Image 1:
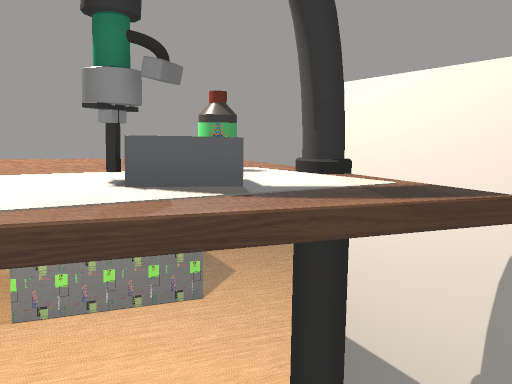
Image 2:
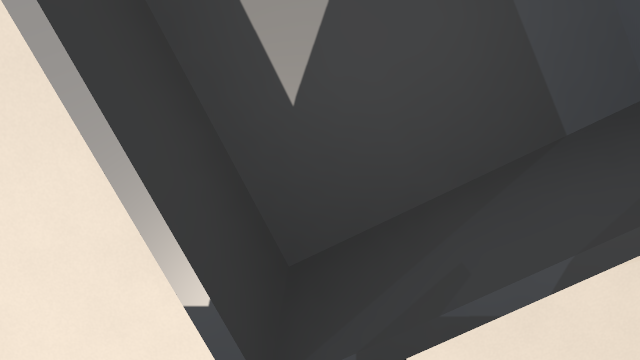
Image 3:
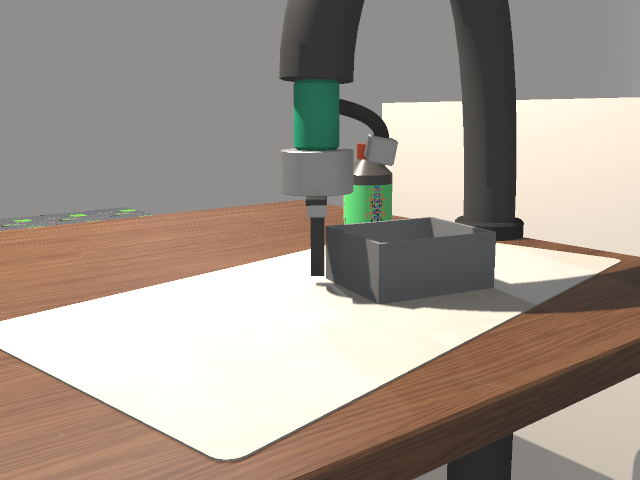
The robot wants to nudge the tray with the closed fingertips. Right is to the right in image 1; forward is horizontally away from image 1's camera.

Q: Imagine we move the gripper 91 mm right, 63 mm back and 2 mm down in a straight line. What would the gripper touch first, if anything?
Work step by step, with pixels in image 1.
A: Path of the gripper's tip: [113, 171] to [181, 179]
Height above the table: 9 mm to 7 mm
After 12 mm, a finger hits the tray at [126, 135].
Answer: The tray
